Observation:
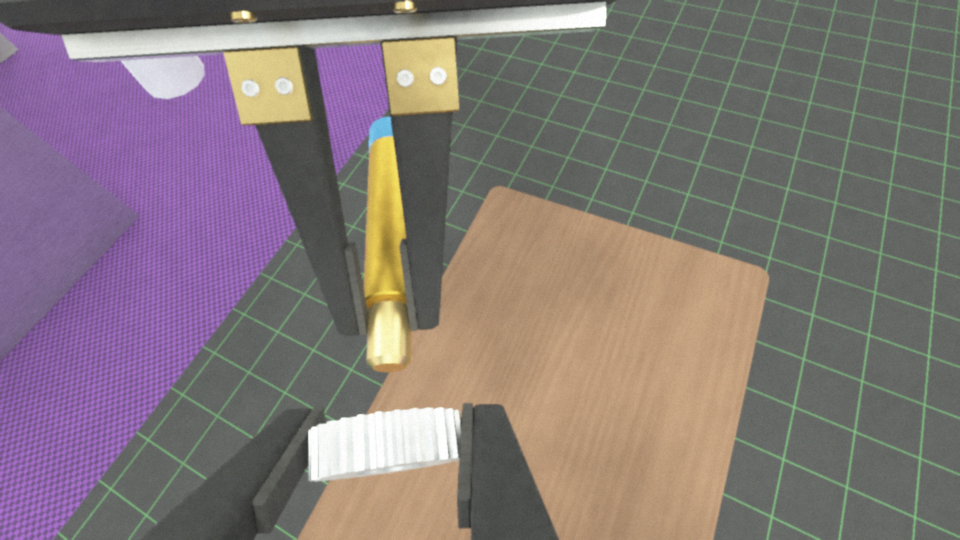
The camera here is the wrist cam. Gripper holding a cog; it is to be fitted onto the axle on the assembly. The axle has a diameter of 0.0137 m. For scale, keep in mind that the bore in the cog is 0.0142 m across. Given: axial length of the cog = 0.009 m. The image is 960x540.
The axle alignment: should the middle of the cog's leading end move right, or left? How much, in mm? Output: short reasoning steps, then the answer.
Leading end at (387, 422), axle at (389, 367)
Gap along the axis ≈ 23.6 mm
Pushed straight on, it lands at (388, 317)
Its miss has a component of 1.0 px left
Scale that way ≈ 3.81 px/mm
Offset = 1.0 / 3.81 = 0.3 mm
Final answer: right, 0.3 mm
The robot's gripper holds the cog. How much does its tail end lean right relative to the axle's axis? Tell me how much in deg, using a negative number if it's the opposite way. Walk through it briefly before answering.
Leading end at (387, 422)
10 mm back along its center line: (390, 475)
If it were straight, that would be at (386, 475)
The difference has a component of 3.7 px right
At about 5.18 px/mm, that's 3.7 / 5.18 = 0.7 mm
Its tail end leans asin(0.7 / 10) = 4° that way, so its leading end points left
Final answer: +4
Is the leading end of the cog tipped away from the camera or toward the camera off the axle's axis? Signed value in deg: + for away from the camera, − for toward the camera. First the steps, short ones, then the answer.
If it were straight, the cog would be seen about 80° from end-on
It's seen about 82° from end-on
Its tail end leans 82 - 80 = 2° away from the camera, so its leading end points toward the camera
Final answer: -2
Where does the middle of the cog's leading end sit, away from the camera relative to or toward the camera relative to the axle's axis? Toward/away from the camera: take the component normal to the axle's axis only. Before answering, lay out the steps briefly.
Leading end at (387, 422), axle at (389, 367)
Gap along the axis ≈ 23.6 mm
Pushed straight on, it lands at (388, 317)
Its miss has a component of 49.7 px toward the camera
Scale that way ≈ 1.25 px/mm
Offset = 49.7 / 1.25 = 39.8 mm
Final answer: toward
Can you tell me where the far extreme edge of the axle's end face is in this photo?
(389, 372)
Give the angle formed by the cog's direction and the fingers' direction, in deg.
52°
